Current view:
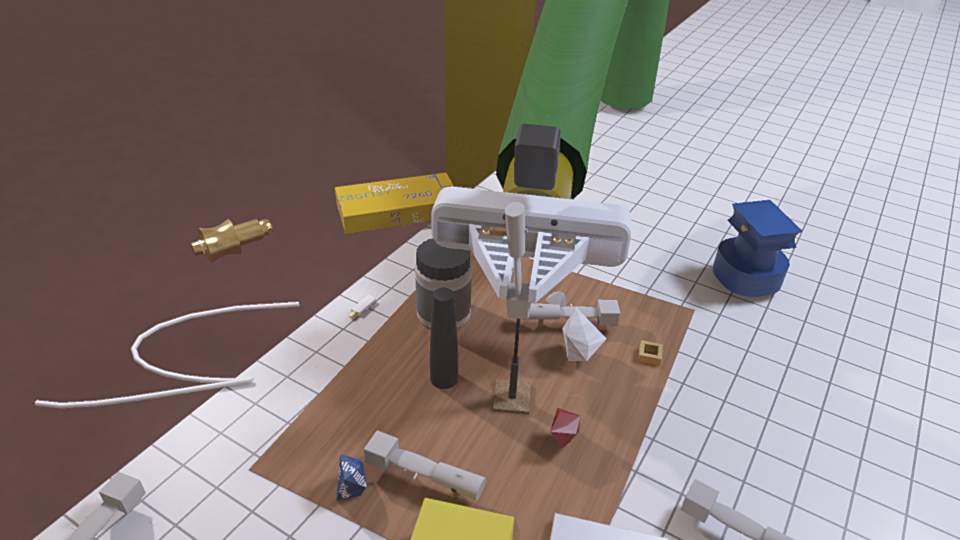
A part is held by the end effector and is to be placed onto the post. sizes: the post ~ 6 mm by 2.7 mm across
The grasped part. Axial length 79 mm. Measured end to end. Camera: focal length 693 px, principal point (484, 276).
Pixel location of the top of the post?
(518, 319)

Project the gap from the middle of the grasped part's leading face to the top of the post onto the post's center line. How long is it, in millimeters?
9 mm

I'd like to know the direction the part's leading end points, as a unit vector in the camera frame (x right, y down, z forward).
[0.06, 0.79, 0.61]

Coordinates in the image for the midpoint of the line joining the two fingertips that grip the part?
(517, 294)

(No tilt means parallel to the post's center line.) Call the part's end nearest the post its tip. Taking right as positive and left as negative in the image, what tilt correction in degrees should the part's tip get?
-5.4°

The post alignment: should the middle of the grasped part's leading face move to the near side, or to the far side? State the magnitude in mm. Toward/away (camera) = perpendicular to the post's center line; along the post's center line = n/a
Far side, 1 mm

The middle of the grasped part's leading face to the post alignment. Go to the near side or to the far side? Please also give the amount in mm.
Far side, 1 mm

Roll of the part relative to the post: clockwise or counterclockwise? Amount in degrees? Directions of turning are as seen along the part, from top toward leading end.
Clockwise, 4.0 deg

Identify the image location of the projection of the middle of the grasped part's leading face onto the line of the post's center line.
(519, 308)

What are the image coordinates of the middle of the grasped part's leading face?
(519, 310)

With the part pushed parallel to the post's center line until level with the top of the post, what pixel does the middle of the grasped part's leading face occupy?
(518, 320)

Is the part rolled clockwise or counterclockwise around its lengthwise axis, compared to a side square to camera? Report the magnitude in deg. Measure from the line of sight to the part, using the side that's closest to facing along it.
Clockwise, 8.4 deg
